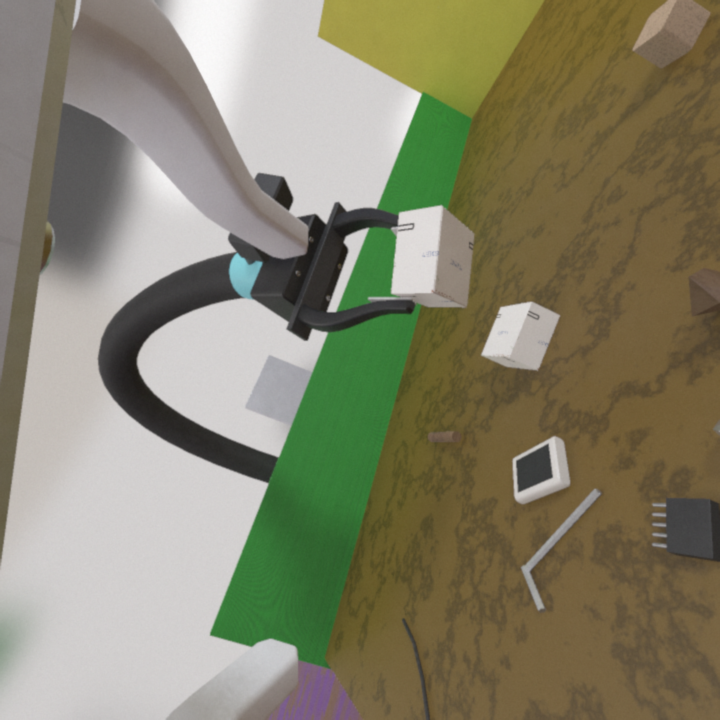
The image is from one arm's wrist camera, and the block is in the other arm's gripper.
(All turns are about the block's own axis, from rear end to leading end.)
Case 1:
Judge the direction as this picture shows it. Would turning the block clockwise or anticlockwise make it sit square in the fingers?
clockwise

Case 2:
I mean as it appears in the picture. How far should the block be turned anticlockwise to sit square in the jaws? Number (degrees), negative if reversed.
-19

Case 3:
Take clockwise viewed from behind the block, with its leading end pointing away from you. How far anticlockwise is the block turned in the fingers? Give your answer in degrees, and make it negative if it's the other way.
-19
